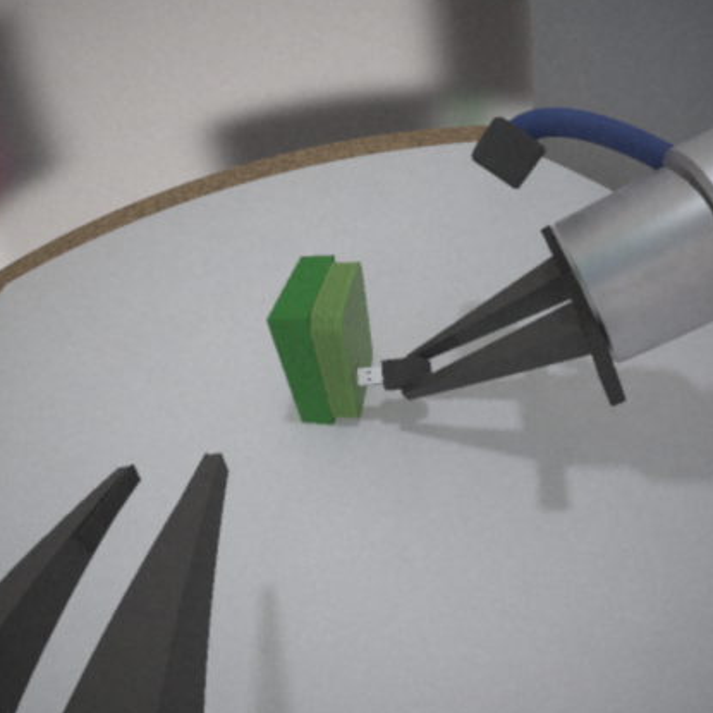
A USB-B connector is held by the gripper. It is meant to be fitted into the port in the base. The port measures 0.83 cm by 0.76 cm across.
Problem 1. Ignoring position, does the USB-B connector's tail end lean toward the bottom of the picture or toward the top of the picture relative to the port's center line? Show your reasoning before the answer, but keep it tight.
Leading end at (358, 378)
30 mm back along its center line: (420, 372)
If it were straight, that would be at (420, 381)
The difference has a component of 9.1 px toward the top of the picture
At about 2.09 px/mm, that's 9.1 / 2.09 = 4.4 mm
Its tail end leans asin(4.4 / 30) = 8° that way, so its leading end points toward the bottom of the picture
=> Up
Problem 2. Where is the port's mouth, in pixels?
(357, 370)
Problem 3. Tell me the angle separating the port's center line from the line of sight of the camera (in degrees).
78 degrees
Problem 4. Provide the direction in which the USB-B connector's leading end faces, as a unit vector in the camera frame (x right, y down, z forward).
[-0.98, 0.10, 0.19]
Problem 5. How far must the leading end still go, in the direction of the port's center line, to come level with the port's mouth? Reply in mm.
1.3 mm
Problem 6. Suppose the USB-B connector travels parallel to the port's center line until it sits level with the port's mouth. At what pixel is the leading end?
(356, 378)
